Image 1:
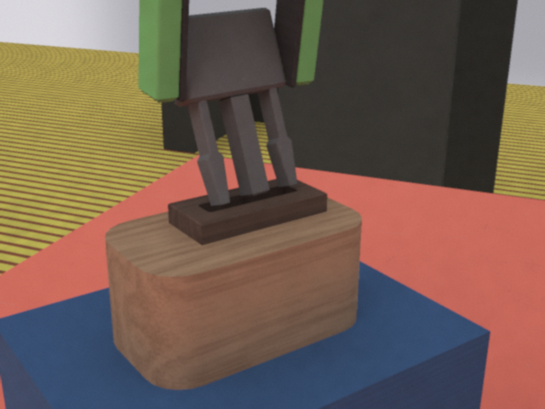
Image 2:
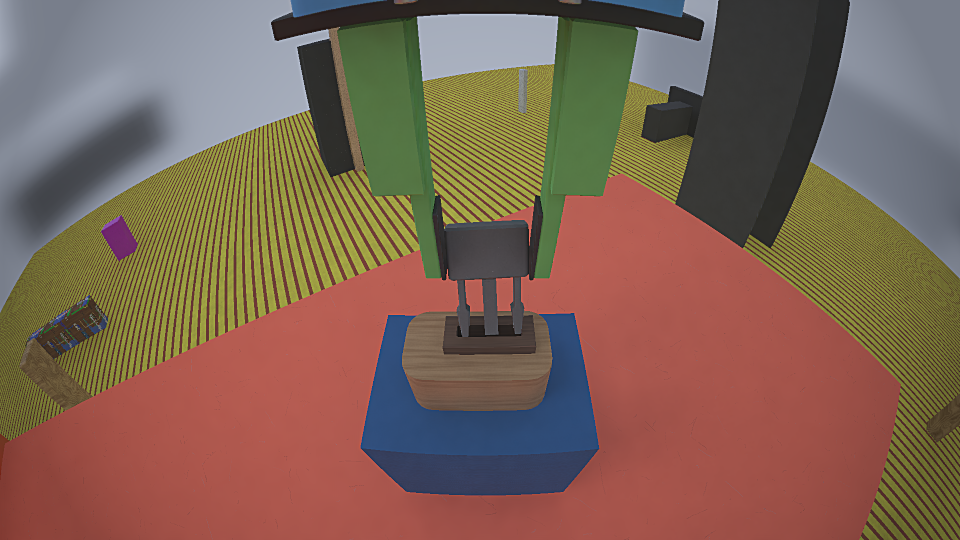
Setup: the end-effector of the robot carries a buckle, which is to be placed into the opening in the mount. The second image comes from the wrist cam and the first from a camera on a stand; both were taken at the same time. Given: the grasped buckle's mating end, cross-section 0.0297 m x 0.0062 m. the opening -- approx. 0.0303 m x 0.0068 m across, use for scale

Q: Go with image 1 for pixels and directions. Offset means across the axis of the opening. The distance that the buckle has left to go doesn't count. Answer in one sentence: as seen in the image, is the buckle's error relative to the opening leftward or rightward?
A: Its error is rightward.
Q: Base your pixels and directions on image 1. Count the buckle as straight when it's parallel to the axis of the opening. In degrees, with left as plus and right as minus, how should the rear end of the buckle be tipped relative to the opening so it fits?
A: -13°
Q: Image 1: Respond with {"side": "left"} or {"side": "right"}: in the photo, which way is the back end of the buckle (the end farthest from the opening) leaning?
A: {"side": "left"}
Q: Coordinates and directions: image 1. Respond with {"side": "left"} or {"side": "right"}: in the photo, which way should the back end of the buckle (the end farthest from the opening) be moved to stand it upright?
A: {"side": "right"}
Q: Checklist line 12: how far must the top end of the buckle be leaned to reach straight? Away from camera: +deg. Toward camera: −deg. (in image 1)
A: -16°
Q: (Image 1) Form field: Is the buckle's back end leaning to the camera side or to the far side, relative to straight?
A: The back end leans 16° to the far side.
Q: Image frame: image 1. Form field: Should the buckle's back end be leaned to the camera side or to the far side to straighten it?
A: The back end should be leaned 16° to the camera side.
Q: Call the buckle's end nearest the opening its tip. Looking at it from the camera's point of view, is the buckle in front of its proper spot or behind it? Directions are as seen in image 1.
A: front
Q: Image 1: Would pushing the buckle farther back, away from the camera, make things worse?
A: No
